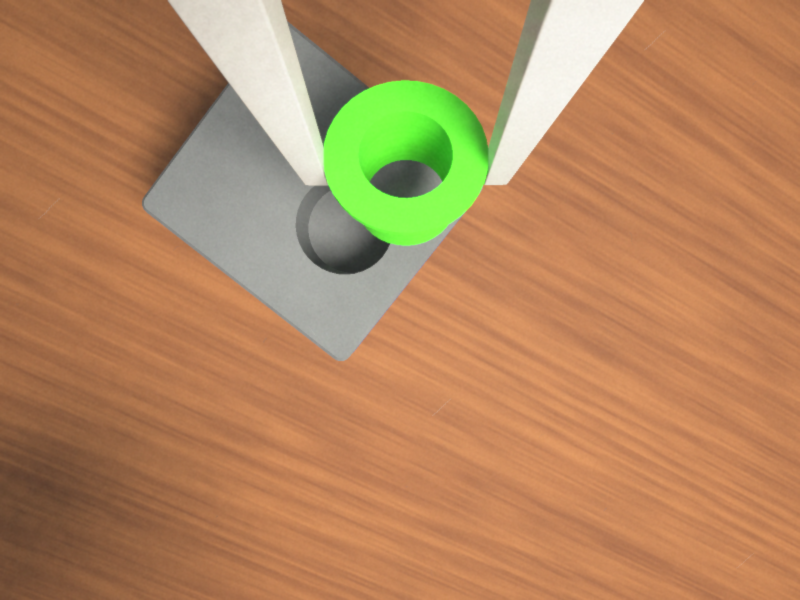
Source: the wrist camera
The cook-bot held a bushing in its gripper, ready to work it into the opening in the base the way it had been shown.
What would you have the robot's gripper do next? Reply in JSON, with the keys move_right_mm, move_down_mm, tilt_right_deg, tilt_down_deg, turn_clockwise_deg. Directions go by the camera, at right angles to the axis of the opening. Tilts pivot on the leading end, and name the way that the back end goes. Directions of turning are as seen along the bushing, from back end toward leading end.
{"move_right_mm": -20.2, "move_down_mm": 7.8, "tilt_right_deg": 0, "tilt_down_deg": 17, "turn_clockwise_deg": 0}

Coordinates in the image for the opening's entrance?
(344, 225)

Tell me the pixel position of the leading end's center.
(405, 196)

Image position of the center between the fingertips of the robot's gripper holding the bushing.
(405, 176)

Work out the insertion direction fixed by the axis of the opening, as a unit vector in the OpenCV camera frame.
[0.01, -0.08, 1.00]

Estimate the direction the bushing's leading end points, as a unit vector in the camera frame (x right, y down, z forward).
[0.01, 0.22, 0.98]
